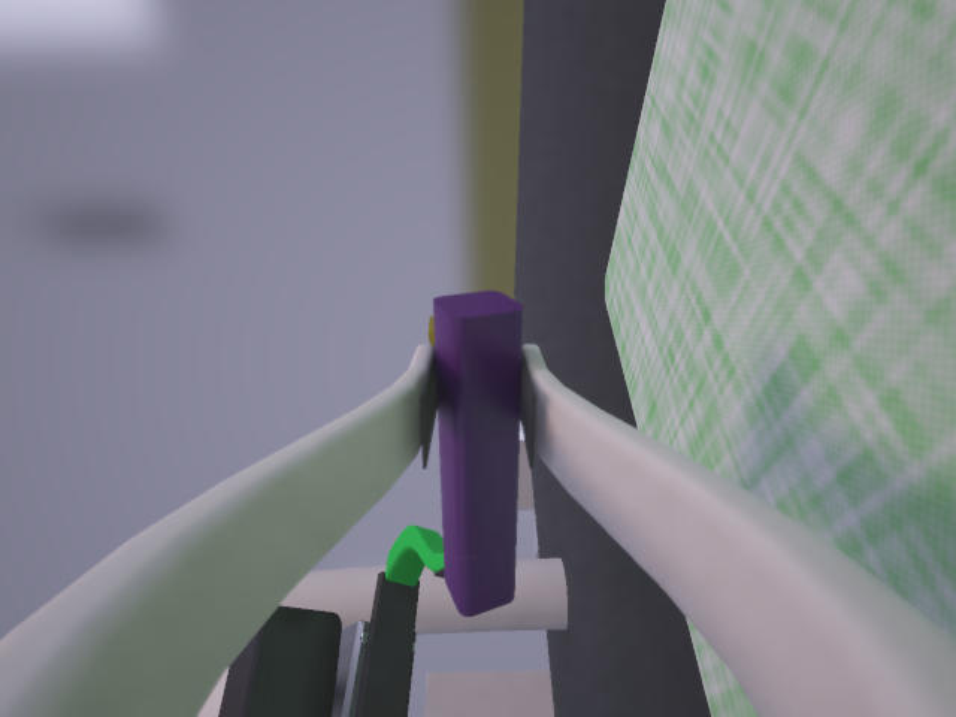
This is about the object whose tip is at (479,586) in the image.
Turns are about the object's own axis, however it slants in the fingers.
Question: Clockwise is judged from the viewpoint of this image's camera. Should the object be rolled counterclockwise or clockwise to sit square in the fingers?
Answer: clockwise
